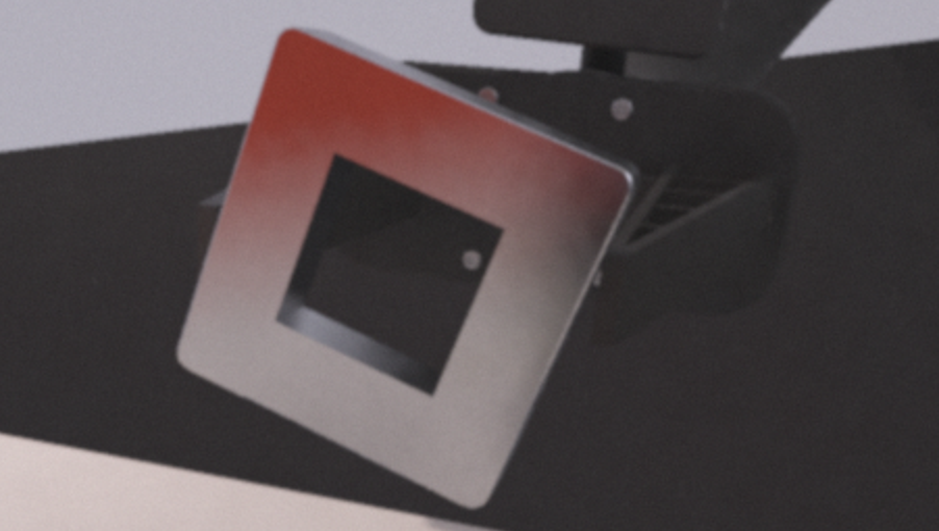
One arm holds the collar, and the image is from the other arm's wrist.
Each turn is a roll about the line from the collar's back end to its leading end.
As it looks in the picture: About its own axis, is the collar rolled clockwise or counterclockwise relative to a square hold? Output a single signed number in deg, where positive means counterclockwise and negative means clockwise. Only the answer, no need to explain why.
-17
